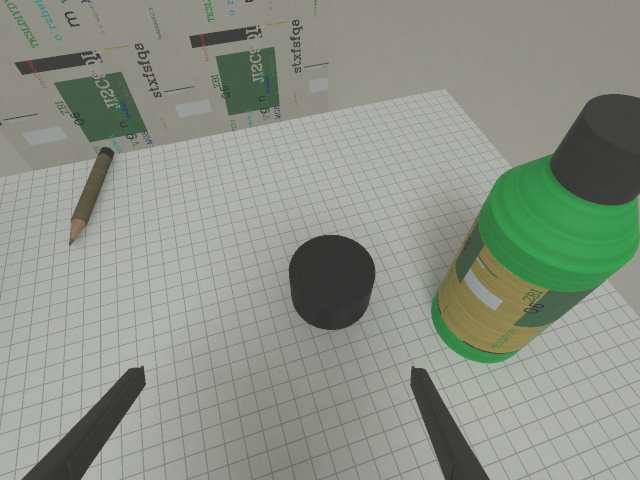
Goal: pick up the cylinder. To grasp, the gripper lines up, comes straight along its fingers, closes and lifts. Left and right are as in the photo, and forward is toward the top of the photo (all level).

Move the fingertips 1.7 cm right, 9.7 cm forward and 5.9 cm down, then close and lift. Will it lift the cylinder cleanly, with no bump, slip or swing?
No.
